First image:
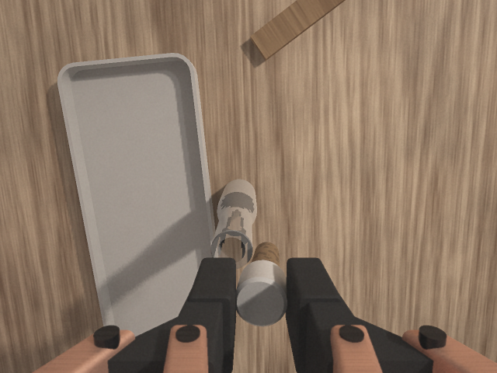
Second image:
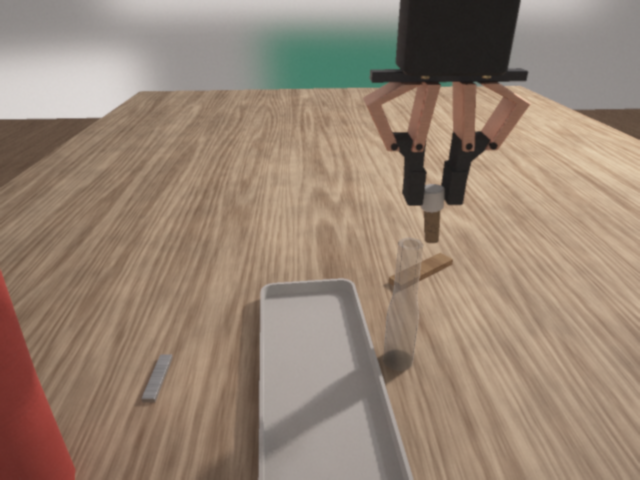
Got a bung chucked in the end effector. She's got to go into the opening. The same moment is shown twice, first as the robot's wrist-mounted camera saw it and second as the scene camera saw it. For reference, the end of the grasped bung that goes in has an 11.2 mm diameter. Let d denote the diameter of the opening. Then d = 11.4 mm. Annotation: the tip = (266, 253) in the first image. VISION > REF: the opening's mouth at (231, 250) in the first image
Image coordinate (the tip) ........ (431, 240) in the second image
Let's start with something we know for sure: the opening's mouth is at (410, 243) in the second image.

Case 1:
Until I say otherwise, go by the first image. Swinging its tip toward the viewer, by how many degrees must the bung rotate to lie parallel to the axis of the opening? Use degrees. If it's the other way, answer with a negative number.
+0.9
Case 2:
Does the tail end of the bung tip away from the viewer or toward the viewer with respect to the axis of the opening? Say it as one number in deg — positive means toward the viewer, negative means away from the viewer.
+0.9
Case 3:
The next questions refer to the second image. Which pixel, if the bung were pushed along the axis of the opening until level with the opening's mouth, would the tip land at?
(431, 243)
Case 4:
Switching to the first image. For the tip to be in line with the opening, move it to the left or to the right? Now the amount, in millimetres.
14.5 mm left
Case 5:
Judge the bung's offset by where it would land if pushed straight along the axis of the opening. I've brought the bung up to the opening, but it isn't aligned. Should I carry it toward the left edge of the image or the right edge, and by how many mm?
The left edge, 14.5 mm
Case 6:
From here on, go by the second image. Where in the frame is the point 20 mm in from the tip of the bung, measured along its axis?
(432, 214)
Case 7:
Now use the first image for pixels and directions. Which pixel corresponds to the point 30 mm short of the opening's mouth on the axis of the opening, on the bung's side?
(227, 284)
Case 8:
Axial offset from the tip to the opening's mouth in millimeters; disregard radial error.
2.6 mm
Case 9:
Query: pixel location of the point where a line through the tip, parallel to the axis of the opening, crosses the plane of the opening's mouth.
(266, 251)
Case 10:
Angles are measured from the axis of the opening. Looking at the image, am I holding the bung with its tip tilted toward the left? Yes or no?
No
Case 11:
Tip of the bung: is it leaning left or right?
Right.
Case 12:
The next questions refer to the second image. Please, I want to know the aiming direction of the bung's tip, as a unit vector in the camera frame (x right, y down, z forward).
[0.11, 0.87, 0.48]
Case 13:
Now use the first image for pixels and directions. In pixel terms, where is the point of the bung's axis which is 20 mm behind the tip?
(264, 274)
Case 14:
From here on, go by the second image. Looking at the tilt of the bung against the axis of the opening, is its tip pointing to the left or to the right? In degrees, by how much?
6.0° right
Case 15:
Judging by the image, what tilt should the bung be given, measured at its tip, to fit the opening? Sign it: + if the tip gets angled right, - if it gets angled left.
-6.0°
